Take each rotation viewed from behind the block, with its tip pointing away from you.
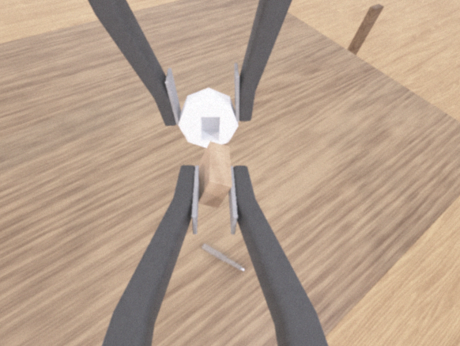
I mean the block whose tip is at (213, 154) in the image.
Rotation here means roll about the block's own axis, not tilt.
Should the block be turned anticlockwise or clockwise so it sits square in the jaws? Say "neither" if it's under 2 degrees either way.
anticlockwise

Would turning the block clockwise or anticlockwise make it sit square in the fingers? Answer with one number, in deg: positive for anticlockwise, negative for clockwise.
20
